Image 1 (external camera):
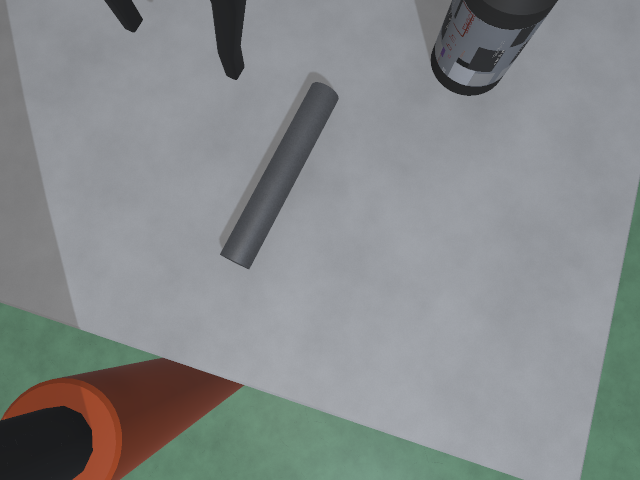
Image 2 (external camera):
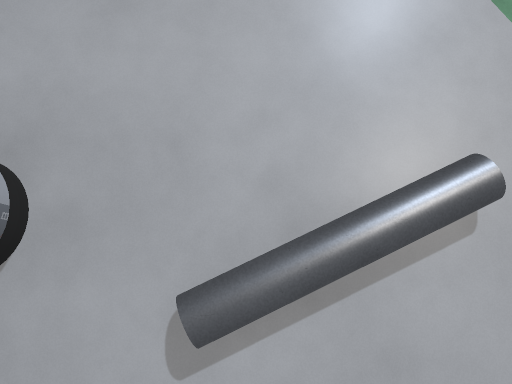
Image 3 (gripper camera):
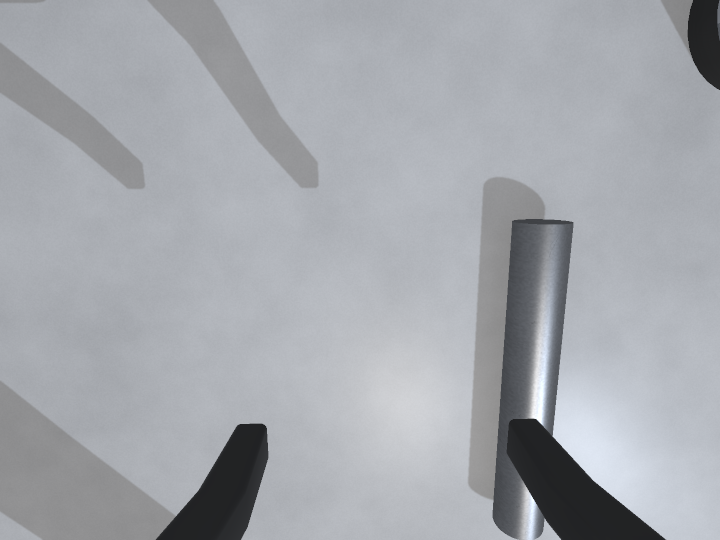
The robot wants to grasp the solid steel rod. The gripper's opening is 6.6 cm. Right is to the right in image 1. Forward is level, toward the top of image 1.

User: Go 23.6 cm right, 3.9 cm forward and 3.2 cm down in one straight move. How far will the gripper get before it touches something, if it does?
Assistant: About 17.4 cm
